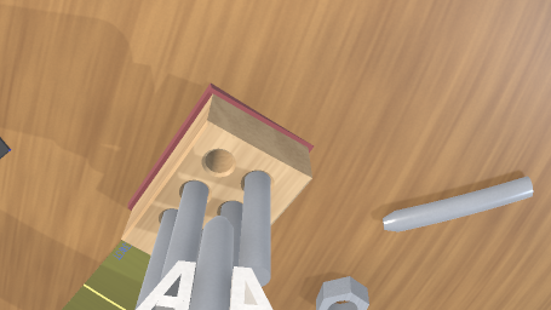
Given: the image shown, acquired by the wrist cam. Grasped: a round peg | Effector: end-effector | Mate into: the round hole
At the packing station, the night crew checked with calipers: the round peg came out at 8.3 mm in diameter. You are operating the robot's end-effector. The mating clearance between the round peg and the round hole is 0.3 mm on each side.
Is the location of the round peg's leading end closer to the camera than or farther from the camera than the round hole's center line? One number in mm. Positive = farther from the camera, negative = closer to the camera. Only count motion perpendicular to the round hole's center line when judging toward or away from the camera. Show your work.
Tip at (219, 222), round hole at (218, 163)
Gap along the axis ≈ 26.2 mm
Pushed straight in, it lands at (226, 170)
Its miss has a component of 6.5 px farther from the camera
Scale that way ≈ 2.63 px/mm
Offset = 6.5 / 2.63 = 2.5 mm
Answer: 2.5
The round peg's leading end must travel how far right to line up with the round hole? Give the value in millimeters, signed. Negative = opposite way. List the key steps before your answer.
Tip at (219, 222), round hole at (218, 163)
Gap along the axis ≈ 26.2 mm
Pushed straight in, it lands at (226, 170)
Its miss has a component of 8.8 px right
Scale that way ≈ 3.2 px/mm
Offset = 8.8 / 3.2 = 2.8 mm
Answer: -2.8
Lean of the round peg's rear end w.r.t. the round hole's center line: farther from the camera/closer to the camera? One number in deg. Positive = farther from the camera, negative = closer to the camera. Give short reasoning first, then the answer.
If it were straight, the round peg would be seen about 40° from end-on
It's seen about 31° from end-on
Its rear end leans 40 - 31 = 9° closer to the camera, so its tip points farther from the camera
Answer: -9
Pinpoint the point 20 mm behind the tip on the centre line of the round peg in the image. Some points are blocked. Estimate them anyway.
(214, 264)
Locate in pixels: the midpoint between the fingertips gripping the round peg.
(213, 272)
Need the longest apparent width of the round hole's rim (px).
28
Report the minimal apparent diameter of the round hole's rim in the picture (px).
23
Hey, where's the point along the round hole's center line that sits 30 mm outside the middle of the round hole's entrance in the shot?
(209, 223)
